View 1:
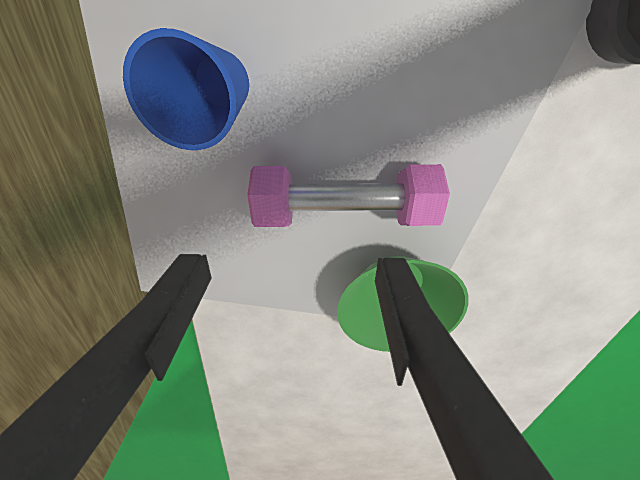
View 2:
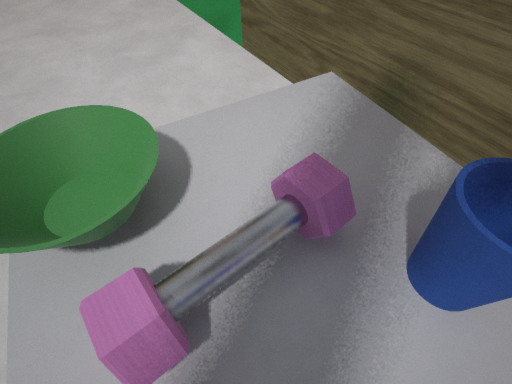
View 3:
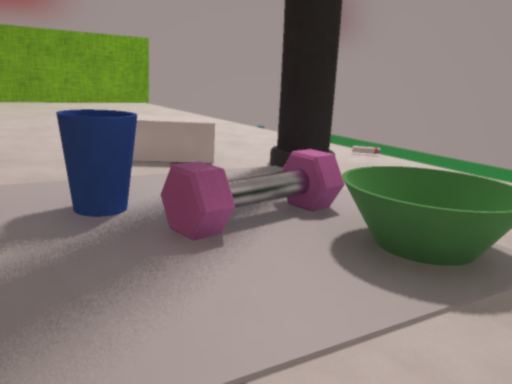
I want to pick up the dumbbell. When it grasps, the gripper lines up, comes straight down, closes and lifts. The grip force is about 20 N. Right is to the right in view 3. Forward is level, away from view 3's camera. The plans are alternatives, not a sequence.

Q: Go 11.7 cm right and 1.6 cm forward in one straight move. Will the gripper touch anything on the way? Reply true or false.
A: false

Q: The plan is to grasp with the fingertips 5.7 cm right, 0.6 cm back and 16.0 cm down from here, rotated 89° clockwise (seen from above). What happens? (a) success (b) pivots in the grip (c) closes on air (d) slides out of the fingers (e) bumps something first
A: a

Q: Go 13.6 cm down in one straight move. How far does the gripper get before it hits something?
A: All the way
